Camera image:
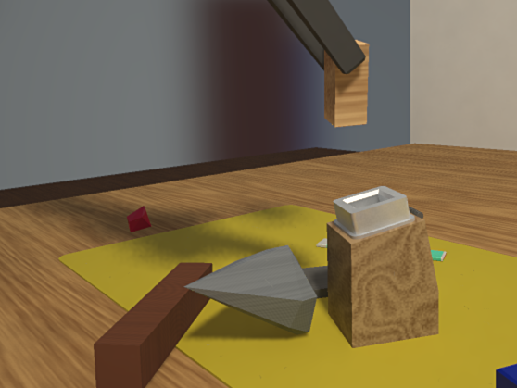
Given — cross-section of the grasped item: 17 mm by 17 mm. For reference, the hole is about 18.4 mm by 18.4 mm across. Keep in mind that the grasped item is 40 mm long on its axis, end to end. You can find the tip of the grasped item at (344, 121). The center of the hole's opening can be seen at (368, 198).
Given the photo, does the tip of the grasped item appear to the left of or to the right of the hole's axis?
left
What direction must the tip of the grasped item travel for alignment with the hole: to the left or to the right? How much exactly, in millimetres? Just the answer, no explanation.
right, 3.6 mm
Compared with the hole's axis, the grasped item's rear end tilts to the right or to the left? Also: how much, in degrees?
right, 12°
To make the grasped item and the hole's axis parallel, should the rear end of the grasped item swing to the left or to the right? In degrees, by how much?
left, 12°
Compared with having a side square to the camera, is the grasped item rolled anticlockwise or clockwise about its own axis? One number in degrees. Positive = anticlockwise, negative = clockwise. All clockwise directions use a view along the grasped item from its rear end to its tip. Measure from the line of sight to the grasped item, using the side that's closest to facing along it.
21
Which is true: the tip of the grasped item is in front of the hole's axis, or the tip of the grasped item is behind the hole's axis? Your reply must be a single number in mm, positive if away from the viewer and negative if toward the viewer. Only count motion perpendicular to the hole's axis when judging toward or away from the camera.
-1.1
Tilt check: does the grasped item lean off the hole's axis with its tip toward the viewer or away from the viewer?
away
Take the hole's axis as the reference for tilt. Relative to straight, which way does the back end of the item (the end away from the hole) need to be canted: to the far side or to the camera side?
Far side
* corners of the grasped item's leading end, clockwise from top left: (324, 118), (354, 115), (366, 124), (334, 127)
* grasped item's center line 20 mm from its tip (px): (345, 83)
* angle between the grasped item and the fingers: 37°
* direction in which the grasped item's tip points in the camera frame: [0.00, 0.95, 0.31]
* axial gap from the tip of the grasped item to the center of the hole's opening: 43.5 mm
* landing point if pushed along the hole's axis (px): (361, 200)
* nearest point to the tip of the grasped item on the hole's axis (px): (351, 119)
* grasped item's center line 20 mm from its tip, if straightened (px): (336, 83)
